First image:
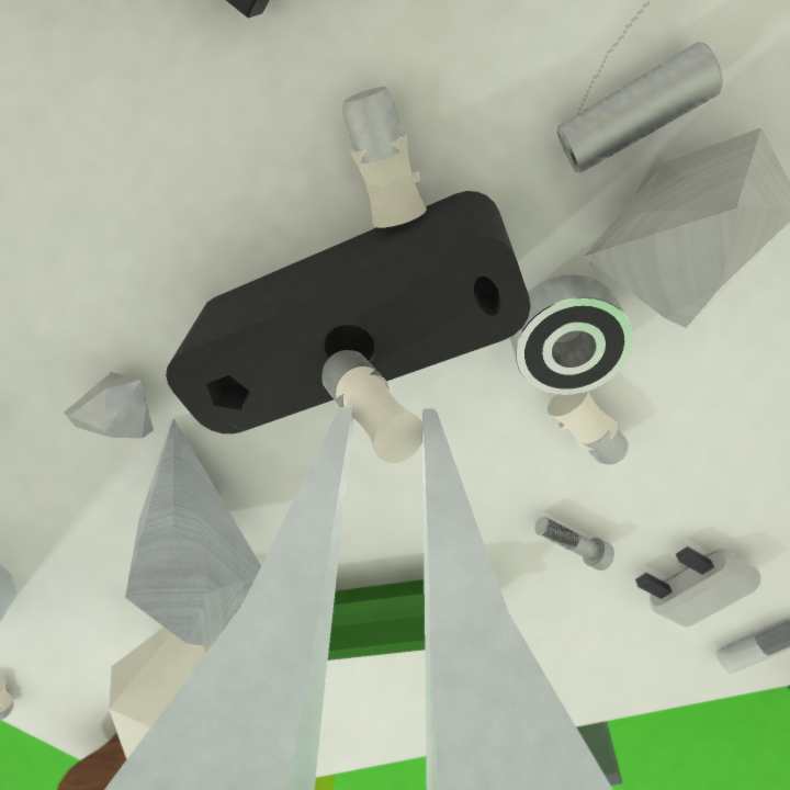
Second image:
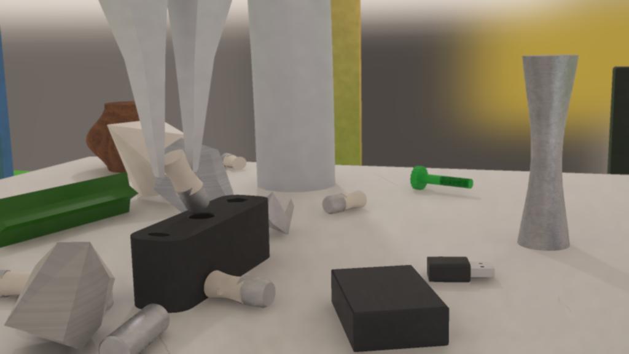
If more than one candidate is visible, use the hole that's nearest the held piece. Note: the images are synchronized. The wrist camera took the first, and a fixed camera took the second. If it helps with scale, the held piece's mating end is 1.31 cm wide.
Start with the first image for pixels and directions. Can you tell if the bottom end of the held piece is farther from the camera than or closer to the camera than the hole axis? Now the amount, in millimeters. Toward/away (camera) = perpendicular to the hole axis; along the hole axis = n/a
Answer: farther, 4 mm
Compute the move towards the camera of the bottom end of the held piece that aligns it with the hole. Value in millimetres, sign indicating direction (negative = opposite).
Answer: 4
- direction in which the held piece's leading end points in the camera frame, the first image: [-0.48, -0.54, 0.69]
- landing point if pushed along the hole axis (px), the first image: (343, 359)
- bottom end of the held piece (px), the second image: (200, 205)
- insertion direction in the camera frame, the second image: [0.02, 0.99, 0.17]
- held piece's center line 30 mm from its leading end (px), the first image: (396, 435)
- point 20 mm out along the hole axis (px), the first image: (341, 393)
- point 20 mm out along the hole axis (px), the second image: (199, 177)
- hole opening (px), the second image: (201, 215)
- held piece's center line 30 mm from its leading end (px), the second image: (171, 159)
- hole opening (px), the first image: (349, 348)
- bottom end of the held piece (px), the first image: (341, 368)
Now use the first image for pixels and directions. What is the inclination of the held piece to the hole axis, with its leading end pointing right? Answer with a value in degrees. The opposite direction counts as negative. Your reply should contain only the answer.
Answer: -30
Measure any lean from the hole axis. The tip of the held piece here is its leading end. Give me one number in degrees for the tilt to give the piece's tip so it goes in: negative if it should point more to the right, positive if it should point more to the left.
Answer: -30°
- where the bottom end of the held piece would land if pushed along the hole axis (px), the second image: (200, 214)
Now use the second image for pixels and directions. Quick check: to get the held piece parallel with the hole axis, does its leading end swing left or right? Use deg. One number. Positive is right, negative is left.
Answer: -25
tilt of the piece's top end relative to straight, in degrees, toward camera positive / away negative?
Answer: +18°
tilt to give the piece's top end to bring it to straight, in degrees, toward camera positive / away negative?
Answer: -18°
